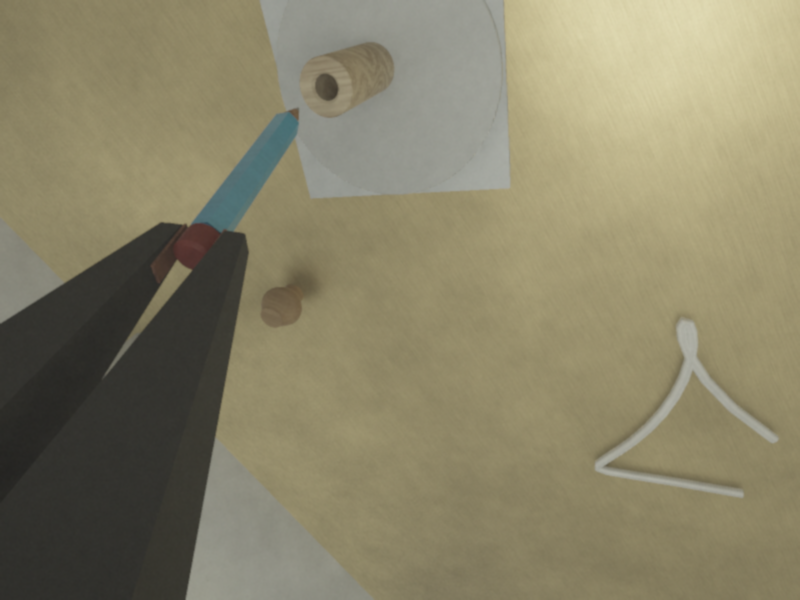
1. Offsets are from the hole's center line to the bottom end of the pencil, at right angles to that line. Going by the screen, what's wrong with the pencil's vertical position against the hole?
It's low
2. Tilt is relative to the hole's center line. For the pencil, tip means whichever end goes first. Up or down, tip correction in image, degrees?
Down 13°
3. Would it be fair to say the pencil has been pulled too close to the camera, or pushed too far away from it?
pushed
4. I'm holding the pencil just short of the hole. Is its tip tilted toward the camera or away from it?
Away from the camera.
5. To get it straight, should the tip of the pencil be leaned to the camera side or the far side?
Lean it 4° to the camera side.
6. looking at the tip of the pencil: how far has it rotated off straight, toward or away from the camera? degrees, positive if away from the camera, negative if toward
+4°
